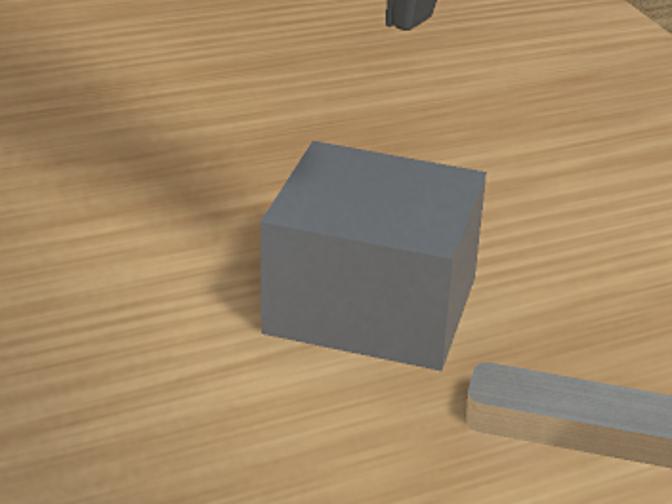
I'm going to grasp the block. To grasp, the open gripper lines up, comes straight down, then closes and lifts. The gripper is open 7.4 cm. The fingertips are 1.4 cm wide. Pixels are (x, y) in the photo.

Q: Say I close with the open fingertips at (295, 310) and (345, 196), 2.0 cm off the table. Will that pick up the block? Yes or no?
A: Yes
